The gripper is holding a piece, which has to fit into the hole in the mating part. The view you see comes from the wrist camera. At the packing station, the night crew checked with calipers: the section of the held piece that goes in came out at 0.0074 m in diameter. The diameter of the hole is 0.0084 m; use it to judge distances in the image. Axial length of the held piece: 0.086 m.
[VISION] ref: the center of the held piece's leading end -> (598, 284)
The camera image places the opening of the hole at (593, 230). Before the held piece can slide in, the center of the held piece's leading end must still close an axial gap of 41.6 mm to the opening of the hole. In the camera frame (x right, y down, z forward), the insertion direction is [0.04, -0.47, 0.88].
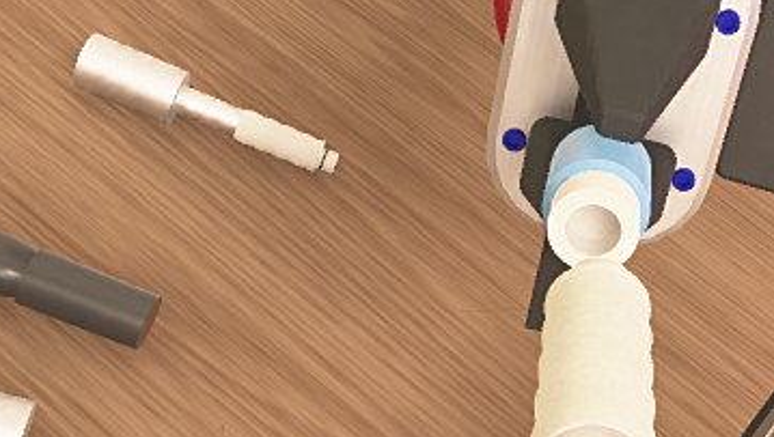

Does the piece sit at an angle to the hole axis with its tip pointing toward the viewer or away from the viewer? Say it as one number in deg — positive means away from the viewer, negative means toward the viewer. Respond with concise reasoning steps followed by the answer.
If it were straight, the piece would be seen about 28° from end-on
It's seen about 29° from end-on
Its back end leans 29 - 28 = 1° away from the viewer, so its tip points toward the viewer
So: -1
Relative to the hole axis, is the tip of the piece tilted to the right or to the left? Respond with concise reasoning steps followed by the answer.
Tip at (598, 284)
20 mm back along its center line: (595, 382)
If it were straight, that would be at (587, 379)
The difference has a component of 8.5 px to the right
At about 10.3 px/mm, that's 8.5 / 10.3 = 0.8 mm
Its back end leans asin(0.8 / 20) = 2° that way, so its tip points to the left
So: Left
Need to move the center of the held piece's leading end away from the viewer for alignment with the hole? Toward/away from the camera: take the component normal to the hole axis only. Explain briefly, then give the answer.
Tip at (598, 284), hole at (593, 230)
Gap along the axis ≈ 41.6 mm
Pushed straight in, it lands at (613, 150)
Its miss has a component of 82.6 px toward the viewer
Scale that way ≈ 6.36 px/mm
Offset = 82.6 / 6.36 = 13.0 mm
So: Yes
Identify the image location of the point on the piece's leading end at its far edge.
(594, 312)
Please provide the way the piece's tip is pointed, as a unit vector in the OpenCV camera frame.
[0.00, -0.49, 0.87]
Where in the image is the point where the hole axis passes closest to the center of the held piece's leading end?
(572, 380)
